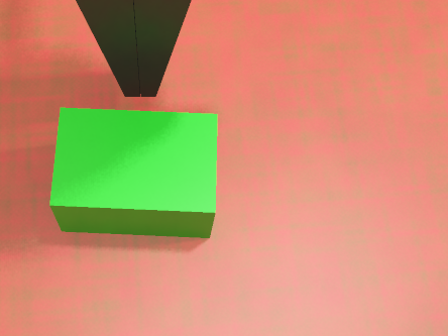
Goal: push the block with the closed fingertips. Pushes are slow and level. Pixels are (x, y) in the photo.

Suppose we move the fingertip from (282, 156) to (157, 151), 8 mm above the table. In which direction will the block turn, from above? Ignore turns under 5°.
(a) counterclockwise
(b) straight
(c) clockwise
a
